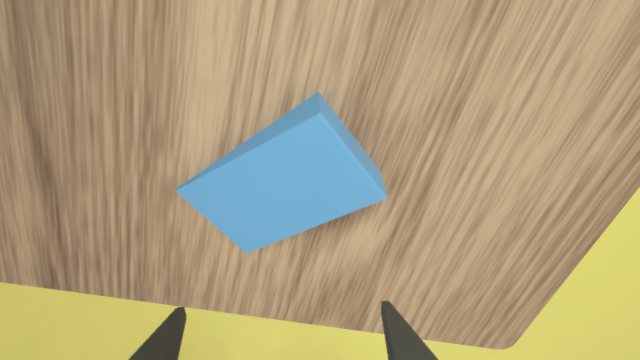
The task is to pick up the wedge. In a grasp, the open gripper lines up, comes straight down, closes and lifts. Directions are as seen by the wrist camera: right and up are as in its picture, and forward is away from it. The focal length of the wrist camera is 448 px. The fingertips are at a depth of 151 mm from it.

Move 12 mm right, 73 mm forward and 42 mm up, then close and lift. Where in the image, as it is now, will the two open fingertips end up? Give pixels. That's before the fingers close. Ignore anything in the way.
(253, 183) and (385, 180)

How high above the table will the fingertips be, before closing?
18 mm

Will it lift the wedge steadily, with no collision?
No.
